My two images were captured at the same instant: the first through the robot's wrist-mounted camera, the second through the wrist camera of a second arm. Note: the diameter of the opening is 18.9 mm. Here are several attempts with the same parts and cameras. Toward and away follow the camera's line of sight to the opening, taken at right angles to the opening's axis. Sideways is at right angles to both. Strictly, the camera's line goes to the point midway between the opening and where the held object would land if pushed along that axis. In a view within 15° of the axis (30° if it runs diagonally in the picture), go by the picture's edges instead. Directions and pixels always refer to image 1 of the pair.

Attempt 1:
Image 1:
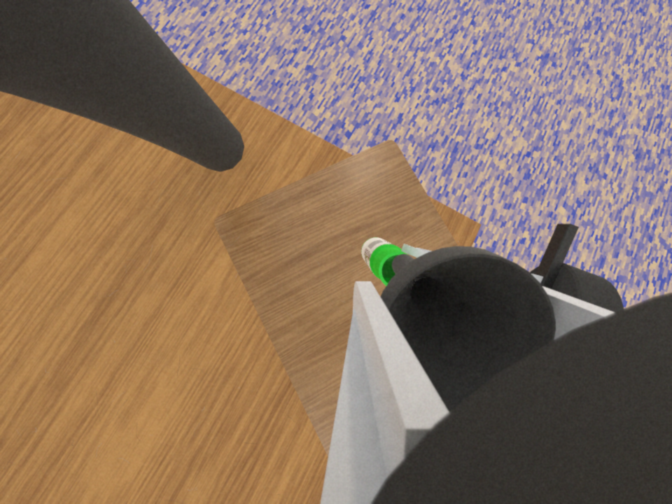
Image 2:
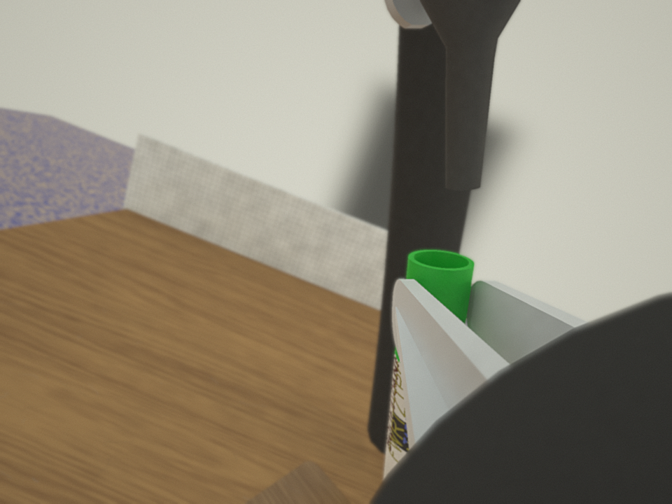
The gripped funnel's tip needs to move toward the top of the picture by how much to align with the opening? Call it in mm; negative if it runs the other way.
-7.1

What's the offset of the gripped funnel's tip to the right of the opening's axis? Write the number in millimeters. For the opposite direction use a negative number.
-1.9

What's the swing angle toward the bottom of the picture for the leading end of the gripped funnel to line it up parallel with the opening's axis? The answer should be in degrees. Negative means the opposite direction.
7
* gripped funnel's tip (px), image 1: (403, 264)

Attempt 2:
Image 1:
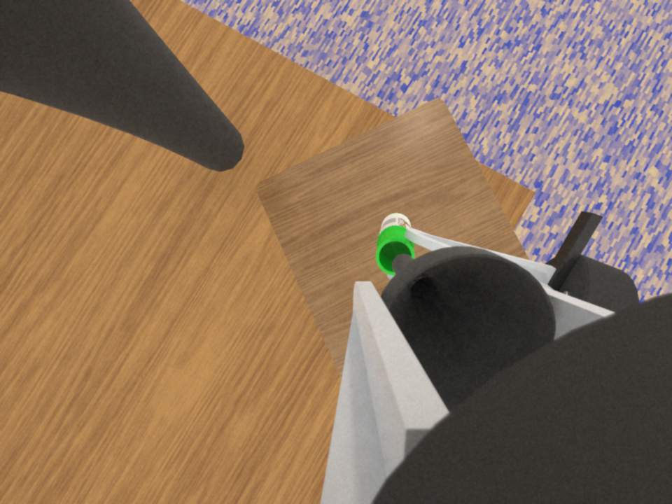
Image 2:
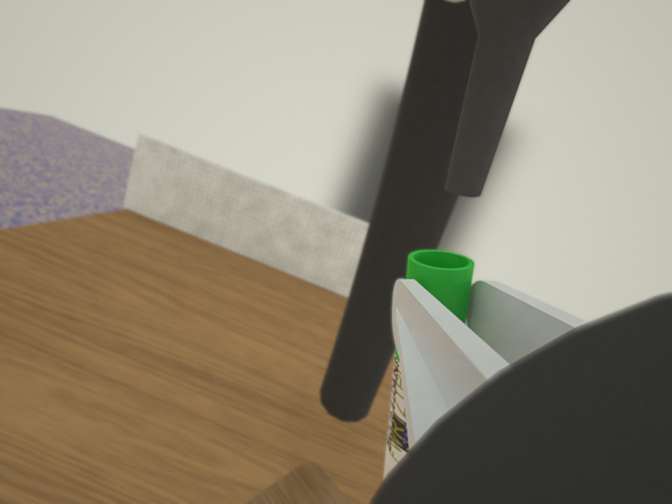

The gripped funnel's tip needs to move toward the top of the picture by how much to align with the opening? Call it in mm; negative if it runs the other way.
-2.0

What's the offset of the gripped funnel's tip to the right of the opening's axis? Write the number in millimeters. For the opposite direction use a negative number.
4.1

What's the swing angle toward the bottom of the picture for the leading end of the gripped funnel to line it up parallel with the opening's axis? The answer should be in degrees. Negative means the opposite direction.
0
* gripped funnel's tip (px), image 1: (403, 264)

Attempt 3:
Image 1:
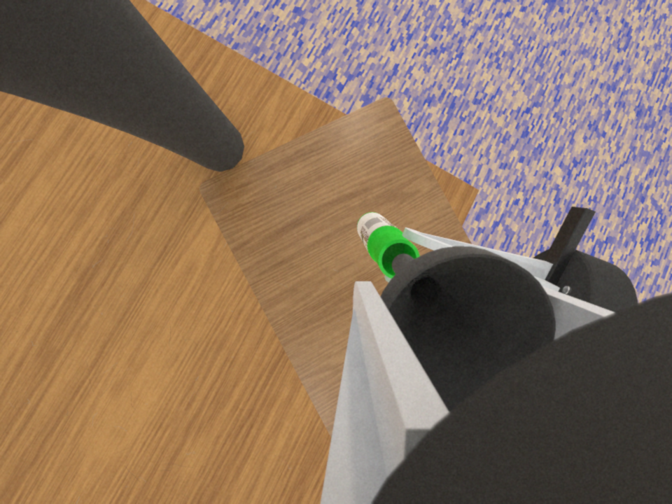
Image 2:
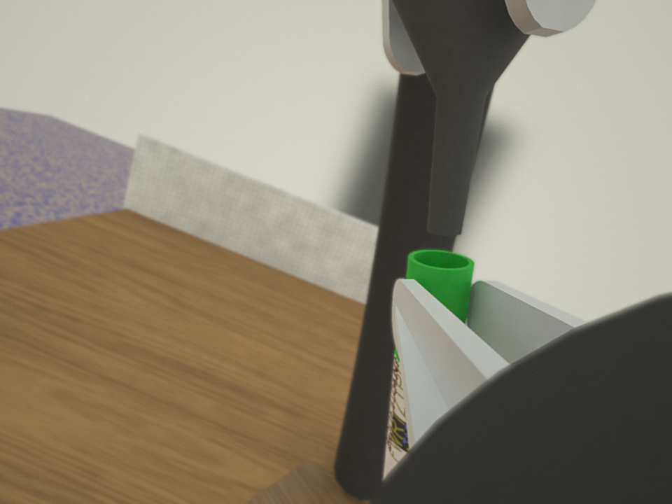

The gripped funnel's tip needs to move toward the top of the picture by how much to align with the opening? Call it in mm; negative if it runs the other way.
0.0

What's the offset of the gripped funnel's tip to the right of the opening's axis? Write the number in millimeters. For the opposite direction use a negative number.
0.0

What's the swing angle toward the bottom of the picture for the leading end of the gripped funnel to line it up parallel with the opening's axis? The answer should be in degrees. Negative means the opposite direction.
0
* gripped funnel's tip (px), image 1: (403, 264)

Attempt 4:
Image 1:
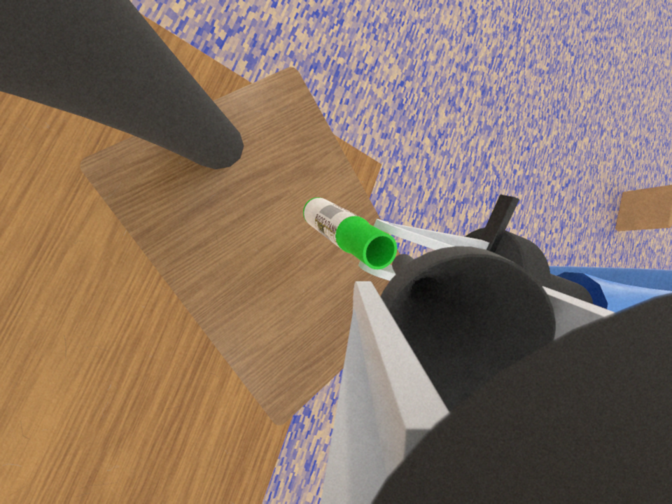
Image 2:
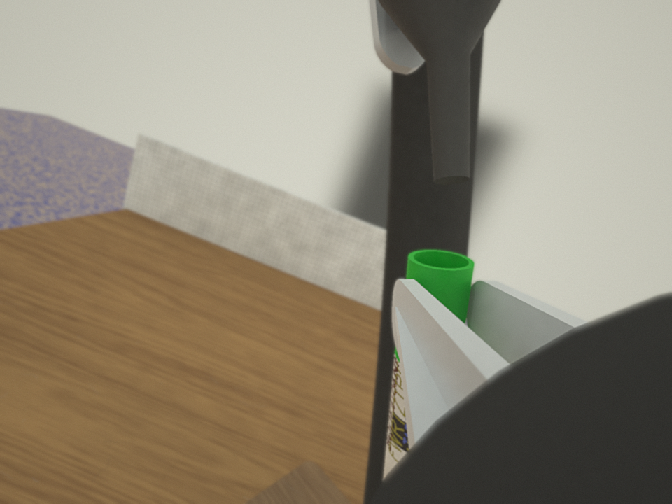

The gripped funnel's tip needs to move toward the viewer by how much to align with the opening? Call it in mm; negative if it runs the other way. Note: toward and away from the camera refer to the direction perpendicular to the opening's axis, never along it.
-2.3

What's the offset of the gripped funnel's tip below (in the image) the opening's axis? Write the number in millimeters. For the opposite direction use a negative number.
-0.5

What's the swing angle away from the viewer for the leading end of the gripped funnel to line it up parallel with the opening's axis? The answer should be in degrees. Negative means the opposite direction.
-20
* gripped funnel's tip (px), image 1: (403, 264)

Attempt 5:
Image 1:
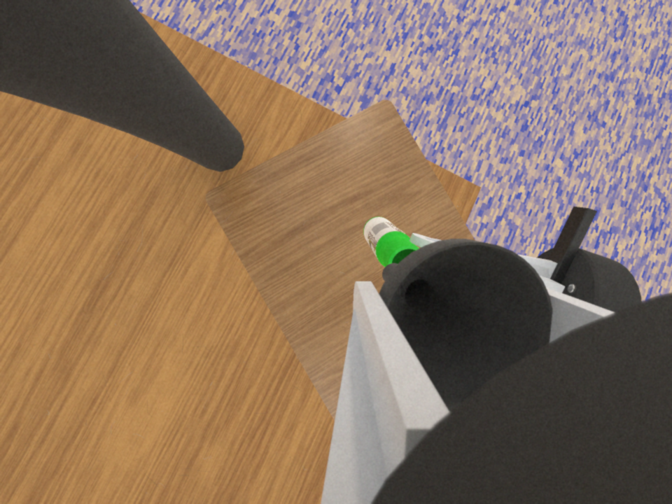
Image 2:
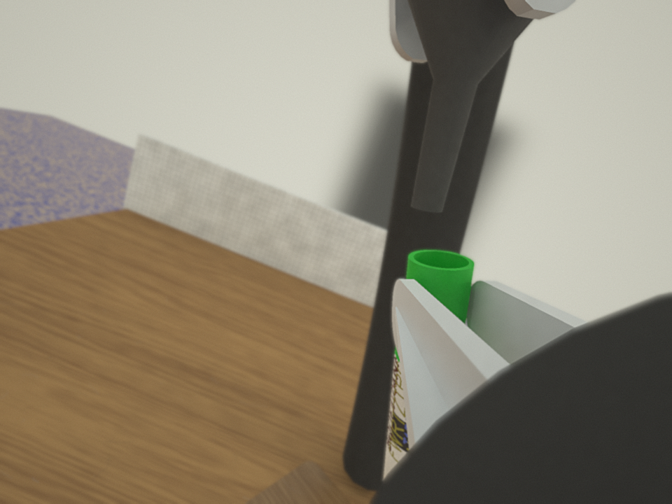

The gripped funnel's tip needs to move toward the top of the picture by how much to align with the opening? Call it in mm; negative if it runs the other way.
0.3

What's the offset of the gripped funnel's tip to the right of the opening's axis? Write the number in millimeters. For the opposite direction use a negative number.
-11.4

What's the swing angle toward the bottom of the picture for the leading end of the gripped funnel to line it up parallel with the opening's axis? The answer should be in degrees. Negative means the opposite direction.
-5
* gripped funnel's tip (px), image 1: (393, 274)

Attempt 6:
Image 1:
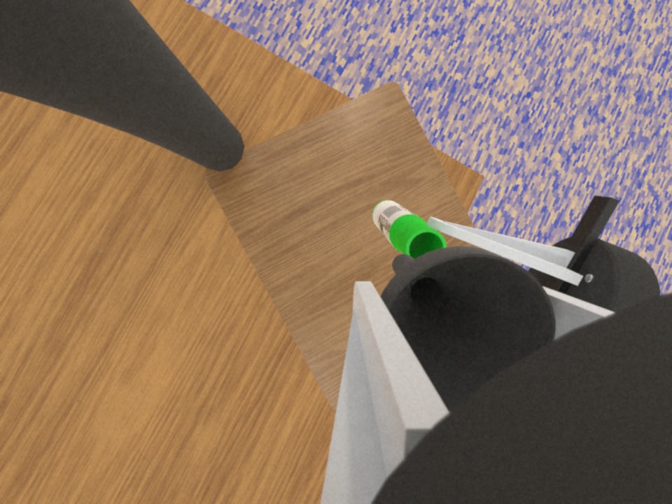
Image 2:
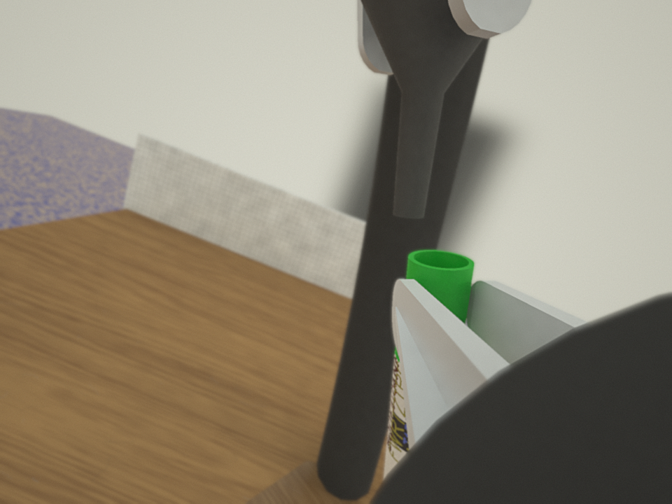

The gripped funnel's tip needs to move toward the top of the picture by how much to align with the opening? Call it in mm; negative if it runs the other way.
4.8

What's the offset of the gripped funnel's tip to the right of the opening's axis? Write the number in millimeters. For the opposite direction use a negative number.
-15.4

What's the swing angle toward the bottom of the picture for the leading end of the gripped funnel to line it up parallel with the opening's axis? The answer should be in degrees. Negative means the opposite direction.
-2
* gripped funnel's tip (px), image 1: (403, 264)
